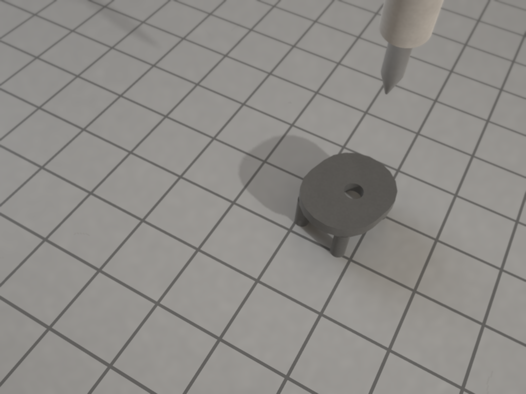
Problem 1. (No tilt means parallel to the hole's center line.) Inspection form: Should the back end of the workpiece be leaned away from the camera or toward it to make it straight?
The back end should be leaned 13.7° away from the camera.

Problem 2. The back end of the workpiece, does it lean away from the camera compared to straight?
No

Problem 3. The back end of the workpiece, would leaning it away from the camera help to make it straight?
Yes

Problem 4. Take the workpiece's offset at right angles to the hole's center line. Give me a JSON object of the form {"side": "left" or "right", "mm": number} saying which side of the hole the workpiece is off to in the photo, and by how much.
{"side": "right", "mm": 0.8}

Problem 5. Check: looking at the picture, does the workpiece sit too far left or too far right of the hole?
Too far right

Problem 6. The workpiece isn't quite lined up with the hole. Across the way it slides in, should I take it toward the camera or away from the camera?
toward

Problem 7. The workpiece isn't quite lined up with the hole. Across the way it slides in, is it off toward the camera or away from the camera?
away
